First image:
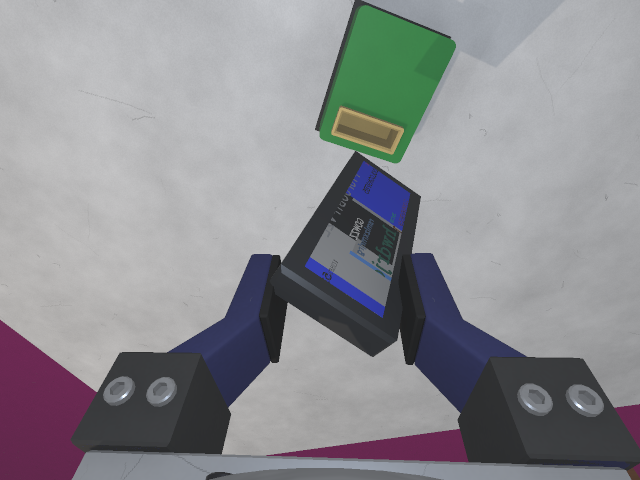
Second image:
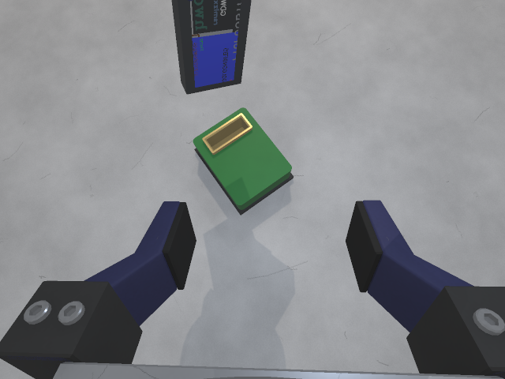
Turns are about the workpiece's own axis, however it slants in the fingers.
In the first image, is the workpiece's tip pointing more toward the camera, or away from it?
Away
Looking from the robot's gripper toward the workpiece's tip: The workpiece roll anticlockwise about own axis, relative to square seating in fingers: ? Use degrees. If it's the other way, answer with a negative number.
-32
